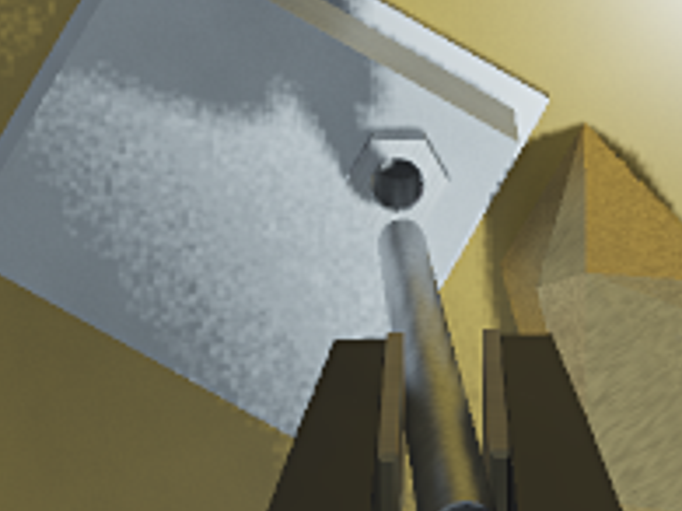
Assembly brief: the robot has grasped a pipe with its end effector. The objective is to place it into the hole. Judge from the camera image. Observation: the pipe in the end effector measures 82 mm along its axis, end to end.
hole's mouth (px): (397, 185)
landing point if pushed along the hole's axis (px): (404, 200)
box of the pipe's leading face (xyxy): [377, 218, 425, 269]
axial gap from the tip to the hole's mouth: 15.9 mm
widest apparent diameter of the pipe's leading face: 51 px
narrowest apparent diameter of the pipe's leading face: 47 px
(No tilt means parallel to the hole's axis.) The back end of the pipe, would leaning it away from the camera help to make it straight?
Yes
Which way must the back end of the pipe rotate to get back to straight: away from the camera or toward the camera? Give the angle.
Away from the camera, 7°
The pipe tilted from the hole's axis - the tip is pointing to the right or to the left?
left
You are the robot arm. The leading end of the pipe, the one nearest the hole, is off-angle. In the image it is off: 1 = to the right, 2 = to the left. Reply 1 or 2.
2
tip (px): (401, 243)
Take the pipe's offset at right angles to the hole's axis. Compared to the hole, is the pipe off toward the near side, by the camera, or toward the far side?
Toward the far side, 2.6 mm.
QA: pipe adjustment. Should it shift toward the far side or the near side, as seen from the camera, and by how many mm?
Near side, 2.6 mm
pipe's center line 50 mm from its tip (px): (431, 389)
